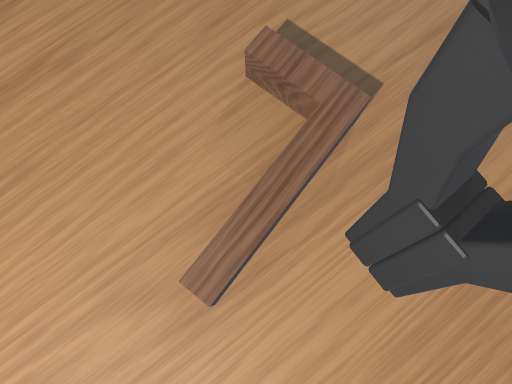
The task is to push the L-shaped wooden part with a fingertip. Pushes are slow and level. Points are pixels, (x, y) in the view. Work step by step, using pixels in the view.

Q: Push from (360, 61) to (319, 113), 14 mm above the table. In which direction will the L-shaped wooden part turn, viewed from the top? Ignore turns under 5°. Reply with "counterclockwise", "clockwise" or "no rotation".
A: Center of mass: (281, 158)
Looking along the push, its line passes 1 mm left of the center of mass.
That leaves almost no lever to turn it.
Answer: no rotation
